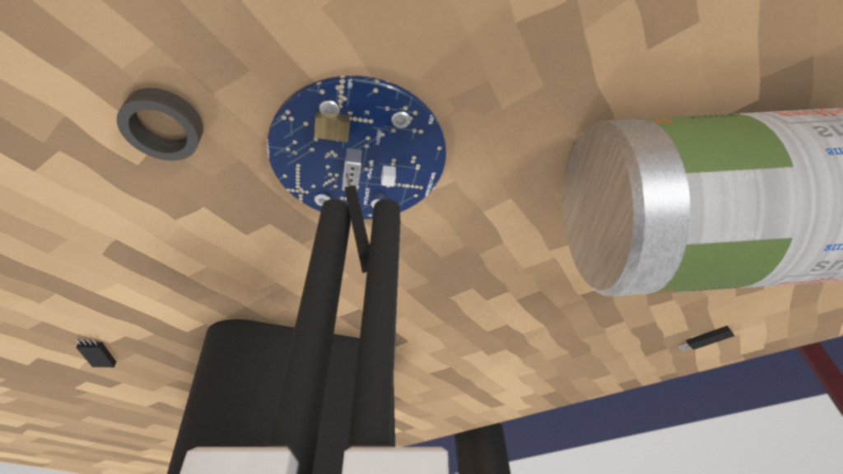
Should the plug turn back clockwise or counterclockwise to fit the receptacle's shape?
clockwise
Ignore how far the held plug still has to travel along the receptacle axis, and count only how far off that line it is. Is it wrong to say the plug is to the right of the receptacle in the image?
Yes
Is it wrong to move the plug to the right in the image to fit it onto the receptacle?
No
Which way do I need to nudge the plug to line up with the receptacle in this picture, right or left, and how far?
Right, 1 mm
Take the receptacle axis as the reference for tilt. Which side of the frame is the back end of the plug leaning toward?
Right
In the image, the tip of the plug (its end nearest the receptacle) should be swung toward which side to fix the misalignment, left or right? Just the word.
right
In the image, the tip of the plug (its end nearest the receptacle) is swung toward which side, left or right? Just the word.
left
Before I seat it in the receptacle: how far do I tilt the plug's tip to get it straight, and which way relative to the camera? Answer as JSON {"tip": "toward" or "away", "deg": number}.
{"tip": "away", "deg": 5}
